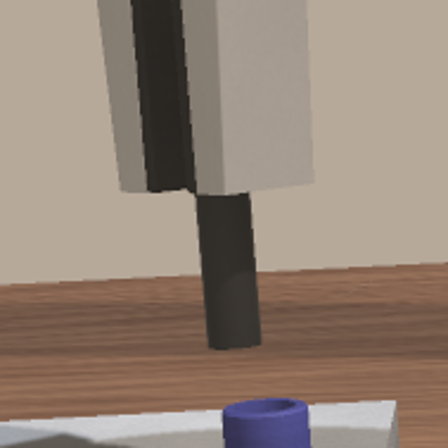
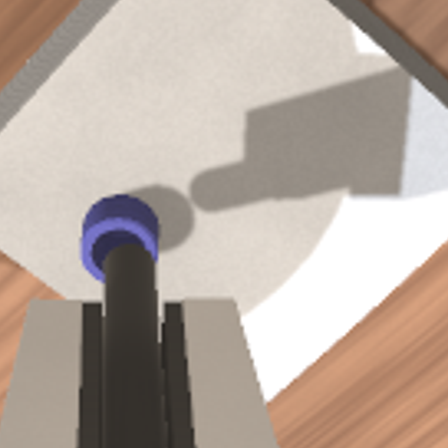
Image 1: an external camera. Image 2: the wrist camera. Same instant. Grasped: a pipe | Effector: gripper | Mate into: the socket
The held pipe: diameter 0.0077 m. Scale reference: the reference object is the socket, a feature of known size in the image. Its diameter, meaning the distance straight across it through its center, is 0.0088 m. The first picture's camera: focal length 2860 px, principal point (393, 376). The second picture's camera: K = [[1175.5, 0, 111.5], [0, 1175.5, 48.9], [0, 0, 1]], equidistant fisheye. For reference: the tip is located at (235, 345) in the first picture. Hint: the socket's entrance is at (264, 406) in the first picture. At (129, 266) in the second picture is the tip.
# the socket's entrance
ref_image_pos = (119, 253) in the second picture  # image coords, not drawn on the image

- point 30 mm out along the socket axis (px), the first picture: (249, 193)
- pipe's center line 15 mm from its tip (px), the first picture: (226, 238)
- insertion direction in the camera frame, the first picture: [0.06, 0.98, 0.18]
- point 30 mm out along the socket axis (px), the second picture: (111, 364)
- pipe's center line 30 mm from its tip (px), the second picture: (132, 388)
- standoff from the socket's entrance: 8.9 mm
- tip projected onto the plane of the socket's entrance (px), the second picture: (131, 237)
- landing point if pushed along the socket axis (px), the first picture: (239, 408)
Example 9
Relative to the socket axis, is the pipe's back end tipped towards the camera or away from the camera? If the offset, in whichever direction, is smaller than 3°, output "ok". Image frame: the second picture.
ok
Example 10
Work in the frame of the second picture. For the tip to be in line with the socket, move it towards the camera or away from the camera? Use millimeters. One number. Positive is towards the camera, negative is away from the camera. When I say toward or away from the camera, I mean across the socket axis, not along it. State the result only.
-3.1
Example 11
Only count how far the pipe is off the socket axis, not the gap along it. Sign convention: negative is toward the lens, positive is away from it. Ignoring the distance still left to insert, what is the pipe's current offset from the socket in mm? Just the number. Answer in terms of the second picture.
-3.1
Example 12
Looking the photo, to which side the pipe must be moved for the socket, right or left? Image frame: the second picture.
Left
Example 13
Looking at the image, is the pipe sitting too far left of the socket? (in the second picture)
No
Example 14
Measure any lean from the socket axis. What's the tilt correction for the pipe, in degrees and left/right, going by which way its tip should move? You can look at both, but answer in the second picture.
2° right
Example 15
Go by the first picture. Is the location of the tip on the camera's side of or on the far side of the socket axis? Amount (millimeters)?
camera's side, 0.2 mm
